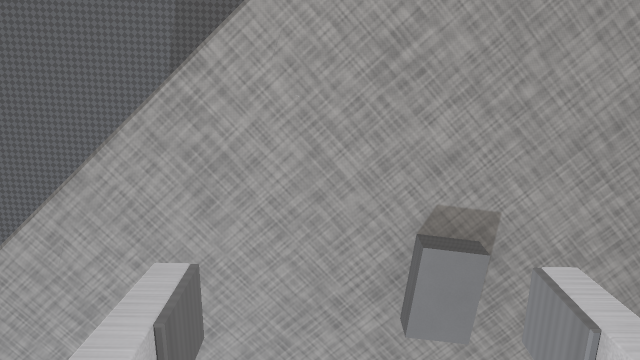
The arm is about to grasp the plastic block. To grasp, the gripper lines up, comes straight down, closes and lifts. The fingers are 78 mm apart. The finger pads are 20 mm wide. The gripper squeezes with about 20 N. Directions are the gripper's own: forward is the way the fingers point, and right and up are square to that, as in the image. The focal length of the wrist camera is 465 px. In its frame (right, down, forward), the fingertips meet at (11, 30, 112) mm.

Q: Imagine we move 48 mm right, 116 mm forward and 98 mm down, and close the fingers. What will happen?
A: The fingers miss it, and close on air.

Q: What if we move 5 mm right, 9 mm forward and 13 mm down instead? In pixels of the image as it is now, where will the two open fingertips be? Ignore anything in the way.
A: (230, 325) and (522, 329)

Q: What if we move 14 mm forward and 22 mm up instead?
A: (212, 195) and (516, 198)
